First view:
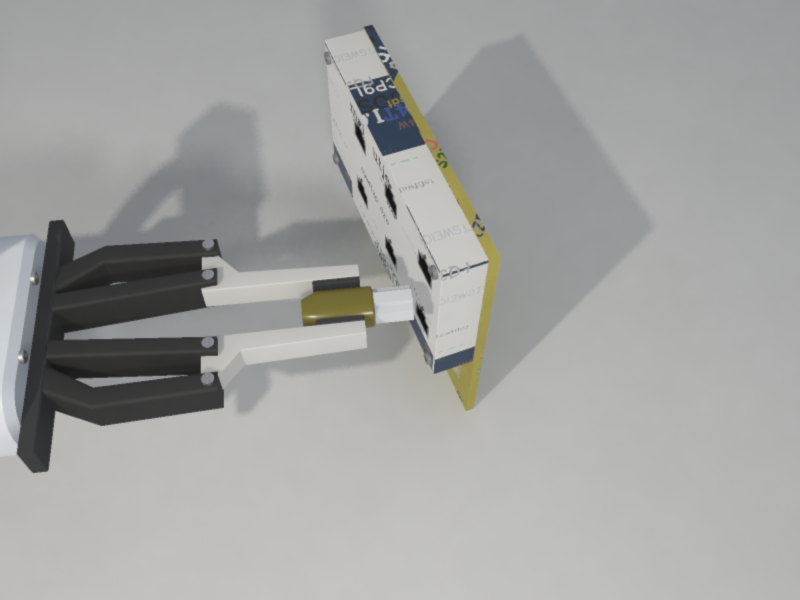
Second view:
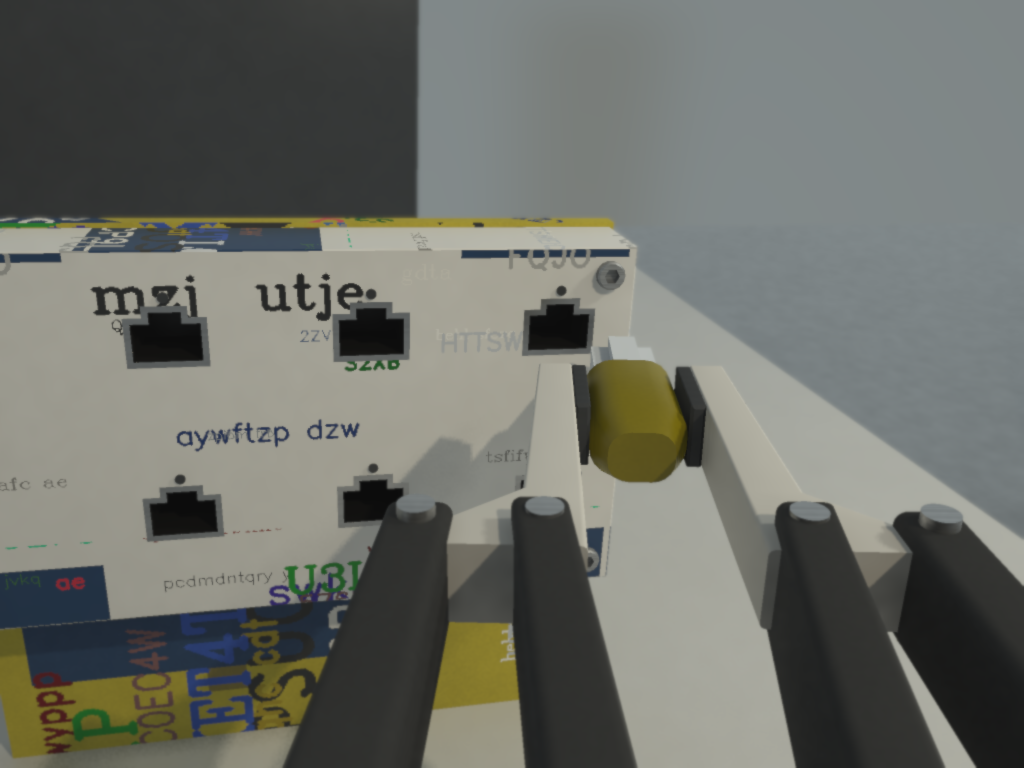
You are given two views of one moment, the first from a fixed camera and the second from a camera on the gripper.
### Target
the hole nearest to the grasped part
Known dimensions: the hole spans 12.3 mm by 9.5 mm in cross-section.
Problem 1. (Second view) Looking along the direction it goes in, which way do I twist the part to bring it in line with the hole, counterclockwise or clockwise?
Twist it 2° clockwise.
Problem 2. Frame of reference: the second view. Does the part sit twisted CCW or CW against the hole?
It sits twisted 2° CCW.
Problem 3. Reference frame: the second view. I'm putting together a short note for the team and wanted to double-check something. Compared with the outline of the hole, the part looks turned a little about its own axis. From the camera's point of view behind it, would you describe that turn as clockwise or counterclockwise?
Counterclockwise
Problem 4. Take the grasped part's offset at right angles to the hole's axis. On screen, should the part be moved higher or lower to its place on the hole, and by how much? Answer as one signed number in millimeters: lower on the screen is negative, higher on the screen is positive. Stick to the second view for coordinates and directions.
+4 mm
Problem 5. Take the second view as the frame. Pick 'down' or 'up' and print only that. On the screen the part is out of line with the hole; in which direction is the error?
down
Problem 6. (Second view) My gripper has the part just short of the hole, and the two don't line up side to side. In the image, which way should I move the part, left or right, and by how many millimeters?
Left, 10 mm
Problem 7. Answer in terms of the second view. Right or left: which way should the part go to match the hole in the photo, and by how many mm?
Left, 10 mm
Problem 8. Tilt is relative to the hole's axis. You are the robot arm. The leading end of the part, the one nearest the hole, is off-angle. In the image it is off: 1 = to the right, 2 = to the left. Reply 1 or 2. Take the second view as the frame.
1
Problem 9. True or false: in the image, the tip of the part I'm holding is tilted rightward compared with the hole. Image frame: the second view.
True
